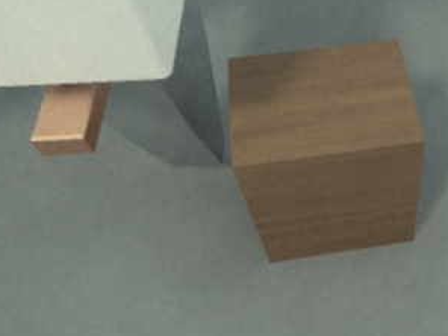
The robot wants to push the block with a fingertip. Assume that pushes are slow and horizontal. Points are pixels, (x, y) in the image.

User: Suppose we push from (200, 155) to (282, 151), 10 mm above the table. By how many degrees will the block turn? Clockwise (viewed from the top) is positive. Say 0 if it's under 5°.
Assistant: 6
